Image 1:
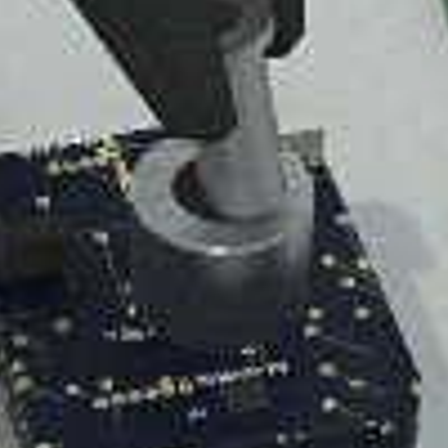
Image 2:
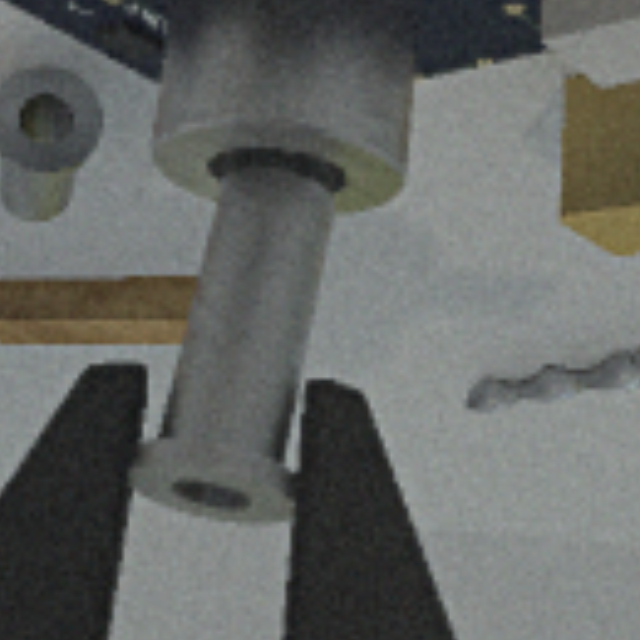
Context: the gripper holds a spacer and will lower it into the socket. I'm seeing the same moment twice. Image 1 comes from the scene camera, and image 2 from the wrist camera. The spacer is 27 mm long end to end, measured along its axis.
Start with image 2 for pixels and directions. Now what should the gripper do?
Swing the spacer's rear end 5.4 degrees right and 8.2 degrees away from the camera, pivoting on its tip. Move the spacer 3.0 mm toward the camera. Then guide it straight in.
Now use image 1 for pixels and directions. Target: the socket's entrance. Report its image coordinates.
[222, 187]
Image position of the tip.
[245, 187]
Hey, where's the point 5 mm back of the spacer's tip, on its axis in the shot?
[239, 157]
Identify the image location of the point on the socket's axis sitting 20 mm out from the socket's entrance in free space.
[226, 59]
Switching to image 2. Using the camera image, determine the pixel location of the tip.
[278, 197]
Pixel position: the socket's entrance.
[277, 174]
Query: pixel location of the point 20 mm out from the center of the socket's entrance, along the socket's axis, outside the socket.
[250, 403]
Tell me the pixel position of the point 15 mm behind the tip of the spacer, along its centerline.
[242, 354]
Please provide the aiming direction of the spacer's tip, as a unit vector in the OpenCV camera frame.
[0.17, -0.84, 0.52]
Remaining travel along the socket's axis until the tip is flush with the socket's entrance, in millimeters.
1.0 mm
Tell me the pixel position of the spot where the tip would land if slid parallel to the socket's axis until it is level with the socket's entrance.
[279, 186]
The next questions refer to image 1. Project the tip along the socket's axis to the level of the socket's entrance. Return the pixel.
[245, 193]
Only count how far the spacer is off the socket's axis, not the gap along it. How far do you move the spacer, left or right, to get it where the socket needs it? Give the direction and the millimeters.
2.9 mm left
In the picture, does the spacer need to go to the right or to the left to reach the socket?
It needs to go to the left.
